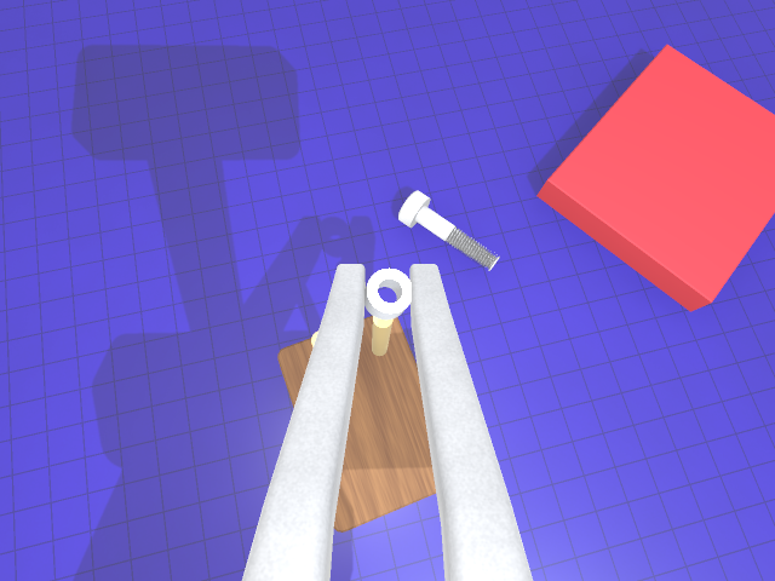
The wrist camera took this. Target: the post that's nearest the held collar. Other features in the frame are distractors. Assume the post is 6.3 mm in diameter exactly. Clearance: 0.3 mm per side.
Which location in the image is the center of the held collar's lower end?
(385, 298)
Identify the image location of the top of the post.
(383, 318)
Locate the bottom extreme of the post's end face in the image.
(383, 328)
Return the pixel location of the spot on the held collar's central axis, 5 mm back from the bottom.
(388, 293)
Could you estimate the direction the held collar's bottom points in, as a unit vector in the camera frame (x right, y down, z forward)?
[-0.17, 0.27, 0.95]
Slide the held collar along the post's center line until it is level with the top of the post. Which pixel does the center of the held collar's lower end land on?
(384, 308)
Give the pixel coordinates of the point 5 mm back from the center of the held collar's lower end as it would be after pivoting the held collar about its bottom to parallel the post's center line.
(385, 293)
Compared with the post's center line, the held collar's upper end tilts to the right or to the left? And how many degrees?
8 deg right
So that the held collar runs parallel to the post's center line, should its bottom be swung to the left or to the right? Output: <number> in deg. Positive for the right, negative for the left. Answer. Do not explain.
8
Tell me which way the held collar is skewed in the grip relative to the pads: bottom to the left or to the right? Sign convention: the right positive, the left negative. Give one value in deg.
-10
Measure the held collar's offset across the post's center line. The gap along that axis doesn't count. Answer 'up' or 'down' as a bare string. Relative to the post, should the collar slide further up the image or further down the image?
down
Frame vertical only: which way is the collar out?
Toward the top
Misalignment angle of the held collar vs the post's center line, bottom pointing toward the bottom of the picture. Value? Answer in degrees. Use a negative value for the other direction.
-2
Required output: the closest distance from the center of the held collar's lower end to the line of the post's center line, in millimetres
3.1
